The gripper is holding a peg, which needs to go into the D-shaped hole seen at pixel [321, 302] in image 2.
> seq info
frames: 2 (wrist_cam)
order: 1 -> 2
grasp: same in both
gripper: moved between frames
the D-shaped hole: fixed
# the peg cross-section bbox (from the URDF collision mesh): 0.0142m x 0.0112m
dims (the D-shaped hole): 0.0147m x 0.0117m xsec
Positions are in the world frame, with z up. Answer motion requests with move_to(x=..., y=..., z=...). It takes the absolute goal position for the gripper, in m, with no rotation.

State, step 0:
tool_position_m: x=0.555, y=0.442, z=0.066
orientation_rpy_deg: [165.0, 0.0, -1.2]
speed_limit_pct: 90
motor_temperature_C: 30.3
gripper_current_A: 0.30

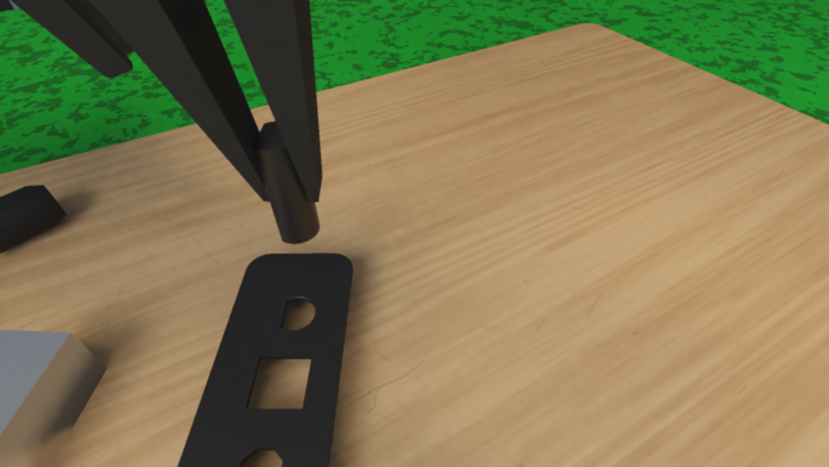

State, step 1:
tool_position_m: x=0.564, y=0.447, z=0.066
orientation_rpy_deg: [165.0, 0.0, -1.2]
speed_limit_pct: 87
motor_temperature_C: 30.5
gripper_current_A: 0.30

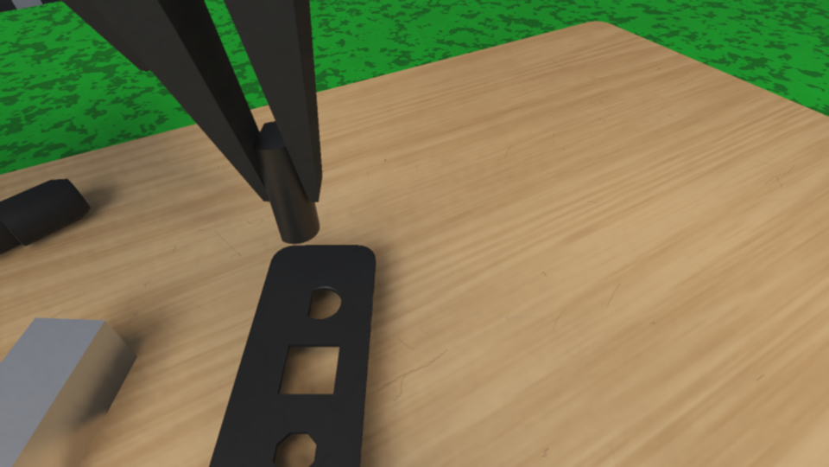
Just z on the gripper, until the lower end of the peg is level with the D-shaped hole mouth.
move_to(x=0.564, y=0.447, z=0.029)
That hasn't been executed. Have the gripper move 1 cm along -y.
move_to(x=0.564, y=0.437, z=0.066)
